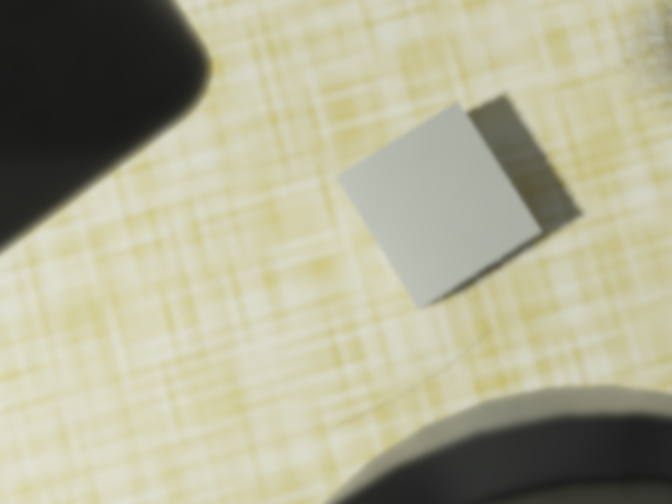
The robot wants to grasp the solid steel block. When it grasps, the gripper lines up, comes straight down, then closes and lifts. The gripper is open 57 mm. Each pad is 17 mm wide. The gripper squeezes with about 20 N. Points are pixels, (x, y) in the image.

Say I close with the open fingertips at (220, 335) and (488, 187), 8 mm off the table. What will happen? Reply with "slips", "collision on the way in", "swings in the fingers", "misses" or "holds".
collision on the way in
